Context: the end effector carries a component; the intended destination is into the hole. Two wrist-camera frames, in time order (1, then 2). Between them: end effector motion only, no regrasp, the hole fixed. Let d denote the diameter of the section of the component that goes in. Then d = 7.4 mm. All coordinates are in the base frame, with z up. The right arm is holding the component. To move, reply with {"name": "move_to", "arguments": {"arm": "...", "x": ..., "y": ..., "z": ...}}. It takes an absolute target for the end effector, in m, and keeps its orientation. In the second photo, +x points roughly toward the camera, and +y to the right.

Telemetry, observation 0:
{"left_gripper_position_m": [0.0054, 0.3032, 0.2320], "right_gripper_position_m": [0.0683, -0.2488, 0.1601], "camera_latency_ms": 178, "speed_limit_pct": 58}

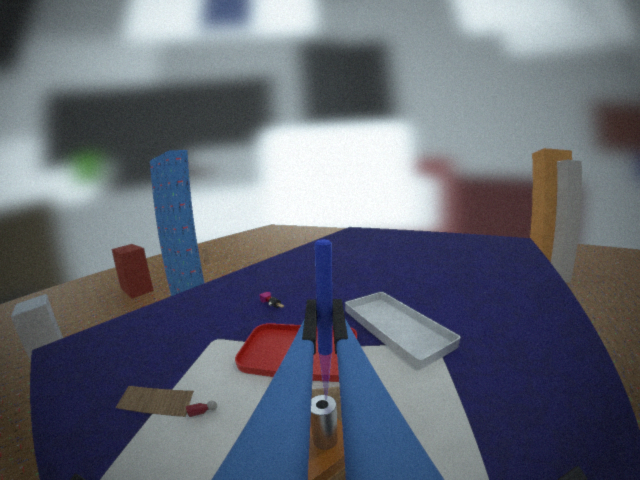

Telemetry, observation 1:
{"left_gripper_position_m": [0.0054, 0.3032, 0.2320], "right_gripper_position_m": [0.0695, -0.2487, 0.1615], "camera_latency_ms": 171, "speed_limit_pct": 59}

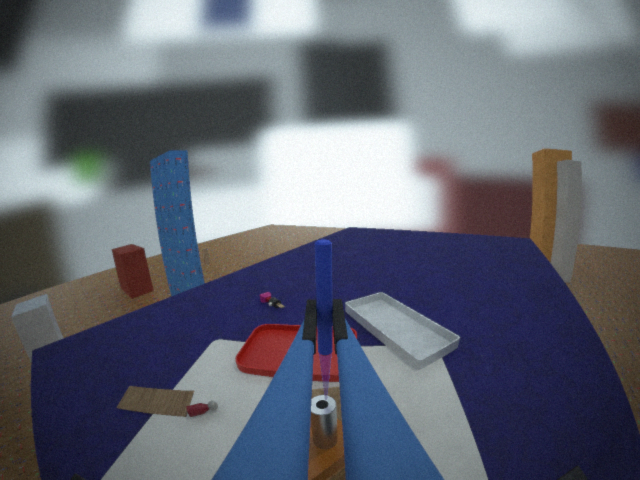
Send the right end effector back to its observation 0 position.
{"name": "move_to", "arguments": {"arm": "right", "x": 0.0683, "y": -0.2488, "z": 0.1601}}
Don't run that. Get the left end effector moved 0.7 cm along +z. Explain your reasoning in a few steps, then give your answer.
Now at [0.0054, 0.3032, 0.2320]
Move by [0.0000, 0.0000, 0.0070]
x: 0.0054 + 0.0000 = 0.0054
y: 0.3032 + 0.0000 = 0.3032
z: 0.2320 + 0.0070 = 0.2390
Answer: {"name": "move_to", "arguments": {"arm": "left", "x": 0.0054, "y": 0.3032, "z": 0.2390}}
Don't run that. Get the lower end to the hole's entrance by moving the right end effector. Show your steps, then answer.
Now at [0.0695, -0.2487, 0.1615]
Move by [0.0032, -0.0024, -0.0015]
x: 0.0695 + 0.0032 = 0.0727
y: -0.2487 - 0.0024 = -0.2511
z: 0.1615 - 0.0015 = 0.1600
Answer: {"name": "move_to", "arguments": {"arm": "right", "x": 0.0727, "y": -0.2511, "z": 0.1600}}
